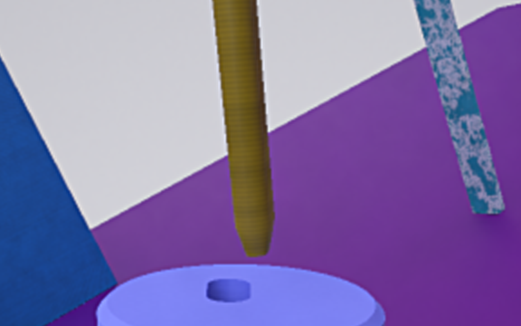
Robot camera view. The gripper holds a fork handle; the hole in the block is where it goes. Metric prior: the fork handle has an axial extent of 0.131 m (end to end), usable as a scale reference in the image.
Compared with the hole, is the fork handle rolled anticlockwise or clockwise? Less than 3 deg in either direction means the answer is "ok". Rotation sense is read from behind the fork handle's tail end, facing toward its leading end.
Clockwise
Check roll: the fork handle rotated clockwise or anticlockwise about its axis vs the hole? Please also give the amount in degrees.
8 deg clockwise
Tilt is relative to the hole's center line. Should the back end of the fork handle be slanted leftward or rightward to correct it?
It should be slanted rightward.
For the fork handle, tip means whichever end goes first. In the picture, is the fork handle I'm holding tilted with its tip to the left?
No
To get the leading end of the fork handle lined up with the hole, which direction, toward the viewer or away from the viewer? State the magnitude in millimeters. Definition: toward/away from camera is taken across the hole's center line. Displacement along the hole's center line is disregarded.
1.8 mm toward
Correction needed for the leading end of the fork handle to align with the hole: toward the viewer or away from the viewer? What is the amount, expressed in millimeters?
1.8 mm toward
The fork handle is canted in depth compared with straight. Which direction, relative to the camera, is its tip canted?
Toward the camera
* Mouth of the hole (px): (228, 289)
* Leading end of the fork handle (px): (258, 252)
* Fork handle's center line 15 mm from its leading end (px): (247, 132)
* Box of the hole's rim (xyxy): [206, 278, 250, 302]
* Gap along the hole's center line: 4.6 mm
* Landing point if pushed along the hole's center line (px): (258, 286)
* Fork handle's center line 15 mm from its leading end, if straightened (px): (259, 132)
